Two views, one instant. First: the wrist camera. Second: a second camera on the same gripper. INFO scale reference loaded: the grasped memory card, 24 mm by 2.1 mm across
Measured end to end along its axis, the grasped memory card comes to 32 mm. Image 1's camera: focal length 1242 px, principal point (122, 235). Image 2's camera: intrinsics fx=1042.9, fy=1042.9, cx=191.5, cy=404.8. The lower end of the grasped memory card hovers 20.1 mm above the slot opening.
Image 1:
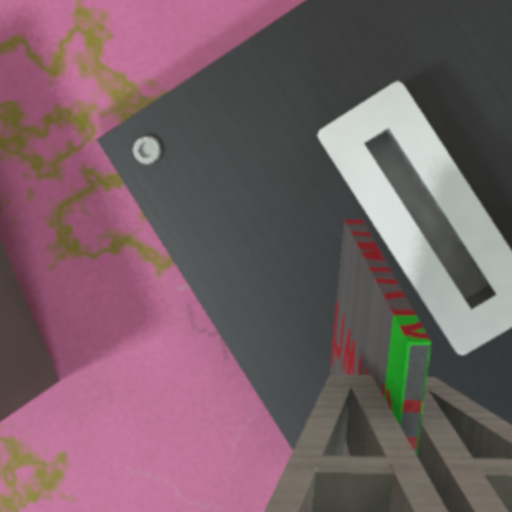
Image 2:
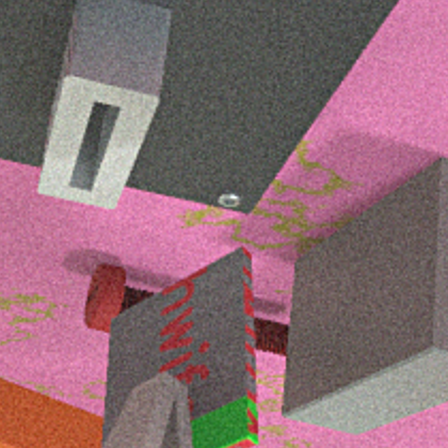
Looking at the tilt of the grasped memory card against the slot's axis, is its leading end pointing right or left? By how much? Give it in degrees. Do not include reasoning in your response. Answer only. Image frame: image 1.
Left, 11 degrees
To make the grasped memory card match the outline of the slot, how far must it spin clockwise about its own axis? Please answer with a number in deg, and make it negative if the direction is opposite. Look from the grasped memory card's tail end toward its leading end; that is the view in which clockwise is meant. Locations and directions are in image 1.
-36
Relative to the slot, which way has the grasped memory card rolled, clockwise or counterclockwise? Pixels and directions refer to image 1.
Clockwise
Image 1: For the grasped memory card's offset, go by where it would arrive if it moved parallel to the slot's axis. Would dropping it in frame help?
No
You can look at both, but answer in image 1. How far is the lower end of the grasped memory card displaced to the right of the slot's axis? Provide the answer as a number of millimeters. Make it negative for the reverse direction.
-10.6
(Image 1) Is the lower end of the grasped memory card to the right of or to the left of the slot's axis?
Left
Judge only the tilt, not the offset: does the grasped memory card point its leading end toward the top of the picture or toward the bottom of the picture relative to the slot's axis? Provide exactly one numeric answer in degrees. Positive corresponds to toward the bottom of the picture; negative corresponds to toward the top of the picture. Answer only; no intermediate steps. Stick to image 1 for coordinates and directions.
-18
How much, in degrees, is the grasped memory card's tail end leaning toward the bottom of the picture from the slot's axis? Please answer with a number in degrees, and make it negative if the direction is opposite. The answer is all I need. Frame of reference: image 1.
18
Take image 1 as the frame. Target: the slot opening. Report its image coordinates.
(429, 218)
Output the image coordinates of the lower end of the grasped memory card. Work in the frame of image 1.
(344, 316)
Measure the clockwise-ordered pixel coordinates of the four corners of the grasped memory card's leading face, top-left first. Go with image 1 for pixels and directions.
(344, 219), (362, 219), (344, 408), (326, 408)
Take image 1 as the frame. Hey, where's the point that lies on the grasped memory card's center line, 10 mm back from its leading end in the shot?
(360, 354)
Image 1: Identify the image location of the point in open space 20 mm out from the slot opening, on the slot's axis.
(439, 224)
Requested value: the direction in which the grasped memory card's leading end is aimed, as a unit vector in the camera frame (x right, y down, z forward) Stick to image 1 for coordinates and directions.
[-0.01, -0.35, 0.94]
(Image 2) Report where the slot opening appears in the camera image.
(92, 149)
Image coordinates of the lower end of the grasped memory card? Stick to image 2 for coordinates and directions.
(178, 286)
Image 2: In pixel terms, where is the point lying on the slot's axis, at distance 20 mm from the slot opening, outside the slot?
(73, 273)
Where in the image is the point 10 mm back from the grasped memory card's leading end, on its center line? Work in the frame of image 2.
(177, 340)
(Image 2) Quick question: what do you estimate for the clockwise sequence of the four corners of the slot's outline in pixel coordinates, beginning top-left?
(94, 100), (121, 107), (91, 191), (68, 186)
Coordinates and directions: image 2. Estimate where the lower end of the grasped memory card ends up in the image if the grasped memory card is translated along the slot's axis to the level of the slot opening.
(194, 161)
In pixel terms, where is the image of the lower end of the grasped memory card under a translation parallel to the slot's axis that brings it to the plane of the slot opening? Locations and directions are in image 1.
(346, 299)
